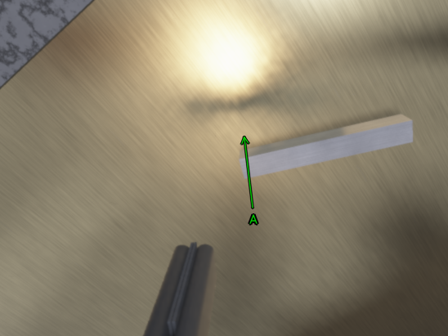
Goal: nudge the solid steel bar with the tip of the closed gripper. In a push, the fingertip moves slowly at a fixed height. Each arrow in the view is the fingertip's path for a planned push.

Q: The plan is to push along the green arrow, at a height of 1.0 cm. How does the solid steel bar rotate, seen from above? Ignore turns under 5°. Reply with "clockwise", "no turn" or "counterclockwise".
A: clockwise
